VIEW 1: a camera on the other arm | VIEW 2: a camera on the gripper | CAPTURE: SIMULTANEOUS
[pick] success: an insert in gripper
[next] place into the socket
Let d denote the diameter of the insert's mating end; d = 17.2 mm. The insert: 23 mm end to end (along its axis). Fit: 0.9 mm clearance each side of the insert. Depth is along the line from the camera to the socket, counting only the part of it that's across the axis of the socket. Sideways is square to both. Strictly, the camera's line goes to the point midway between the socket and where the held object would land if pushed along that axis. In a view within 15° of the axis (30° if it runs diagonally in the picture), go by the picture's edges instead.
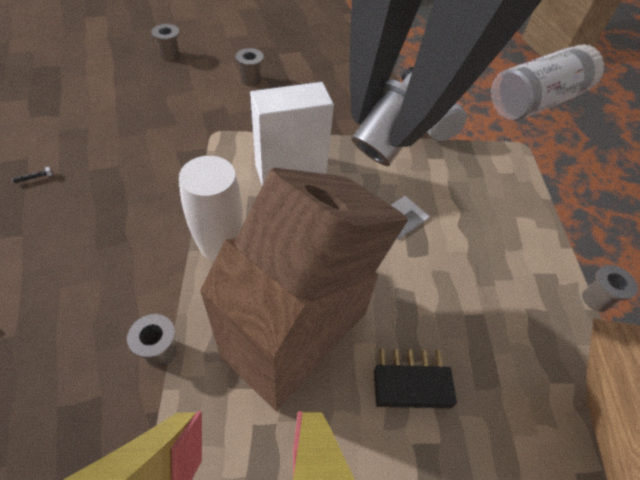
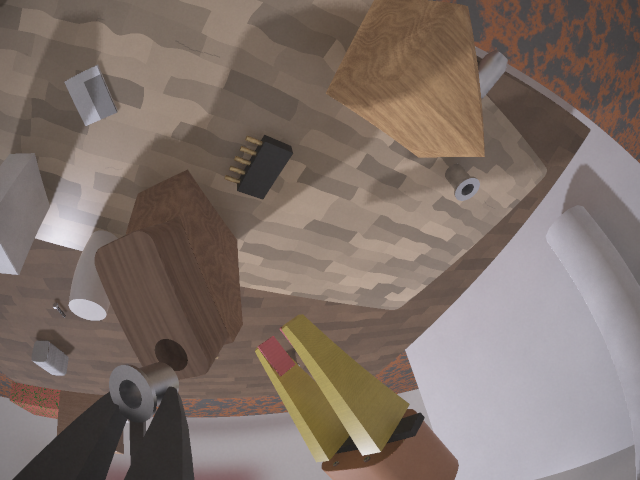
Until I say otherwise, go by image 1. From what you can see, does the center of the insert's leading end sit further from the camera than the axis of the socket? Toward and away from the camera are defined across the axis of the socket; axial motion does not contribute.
no

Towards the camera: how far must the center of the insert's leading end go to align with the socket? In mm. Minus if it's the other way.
-3.9

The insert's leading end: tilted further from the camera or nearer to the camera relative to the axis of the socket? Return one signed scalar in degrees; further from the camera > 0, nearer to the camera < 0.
-18.6

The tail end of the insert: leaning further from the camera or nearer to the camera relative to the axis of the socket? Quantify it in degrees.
18.6° further

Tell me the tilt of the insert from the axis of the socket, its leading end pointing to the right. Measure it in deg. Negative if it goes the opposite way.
-6.5

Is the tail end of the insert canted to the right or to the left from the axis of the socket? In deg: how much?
6.5° right
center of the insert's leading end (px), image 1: x=370, y=151
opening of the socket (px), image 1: x=326, y=197
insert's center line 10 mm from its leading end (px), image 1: x=386, y=129
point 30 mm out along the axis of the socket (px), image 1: x=365, y=127
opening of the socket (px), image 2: x=170, y=355
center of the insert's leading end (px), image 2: x=163, y=381
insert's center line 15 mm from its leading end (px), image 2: x=142, y=389
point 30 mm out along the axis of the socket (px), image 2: x=143, y=388
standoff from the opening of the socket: 23.7 mm
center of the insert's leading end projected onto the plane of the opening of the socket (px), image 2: x=182, y=355
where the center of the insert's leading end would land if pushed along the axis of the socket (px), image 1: x=338, y=207
